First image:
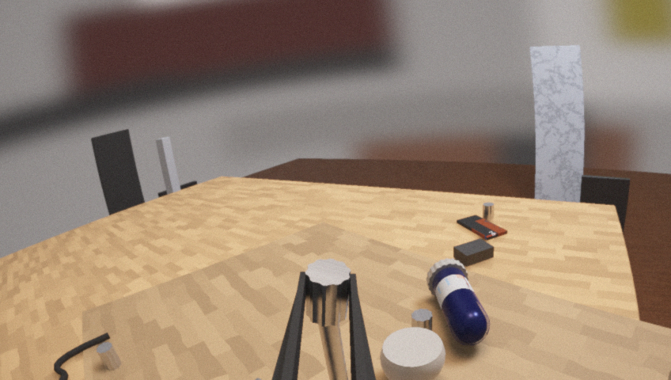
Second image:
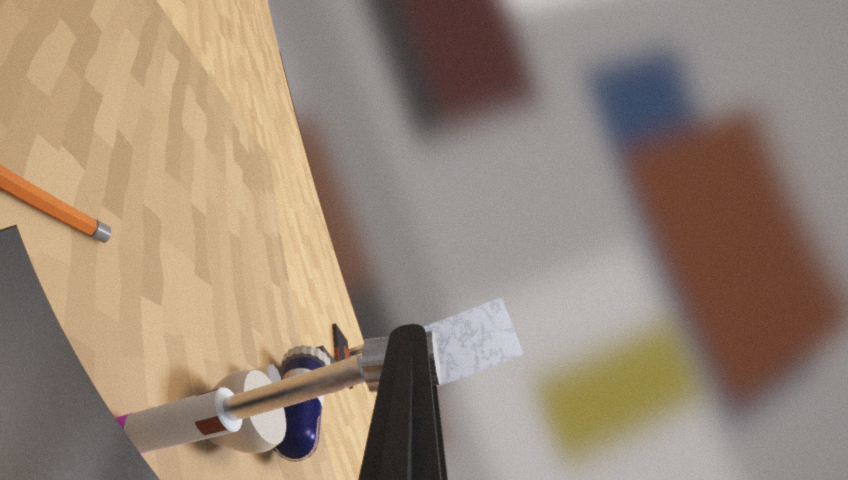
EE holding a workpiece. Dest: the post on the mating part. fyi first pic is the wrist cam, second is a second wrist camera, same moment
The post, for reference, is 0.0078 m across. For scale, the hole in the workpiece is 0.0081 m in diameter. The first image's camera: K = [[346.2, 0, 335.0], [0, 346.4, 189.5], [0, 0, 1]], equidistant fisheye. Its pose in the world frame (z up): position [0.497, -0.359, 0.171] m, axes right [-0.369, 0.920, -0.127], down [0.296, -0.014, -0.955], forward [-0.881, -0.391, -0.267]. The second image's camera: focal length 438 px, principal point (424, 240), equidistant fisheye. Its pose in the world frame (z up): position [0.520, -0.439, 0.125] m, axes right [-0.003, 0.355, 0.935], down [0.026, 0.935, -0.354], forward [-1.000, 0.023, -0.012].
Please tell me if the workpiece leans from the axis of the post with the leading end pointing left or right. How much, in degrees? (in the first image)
9° left
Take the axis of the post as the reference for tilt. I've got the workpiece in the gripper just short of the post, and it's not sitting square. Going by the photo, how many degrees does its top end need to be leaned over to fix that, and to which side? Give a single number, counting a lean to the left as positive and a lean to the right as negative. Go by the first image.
9°
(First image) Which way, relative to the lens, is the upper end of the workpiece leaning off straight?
Toward the lens
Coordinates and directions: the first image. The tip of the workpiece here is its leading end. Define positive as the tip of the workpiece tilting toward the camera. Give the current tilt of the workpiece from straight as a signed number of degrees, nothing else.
-9
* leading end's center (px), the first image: (326, 312)
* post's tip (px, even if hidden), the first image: (327, 316)
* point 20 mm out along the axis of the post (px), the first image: (319, 269)
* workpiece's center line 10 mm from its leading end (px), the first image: (327, 291)
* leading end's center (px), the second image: (368, 366)
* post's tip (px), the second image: (362, 368)
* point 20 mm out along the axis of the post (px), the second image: (430, 344)
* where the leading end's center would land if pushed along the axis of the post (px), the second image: (362, 368)
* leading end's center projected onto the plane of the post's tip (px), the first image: (327, 316)
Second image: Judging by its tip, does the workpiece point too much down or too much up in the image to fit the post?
up
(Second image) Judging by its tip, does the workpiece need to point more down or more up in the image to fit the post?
down
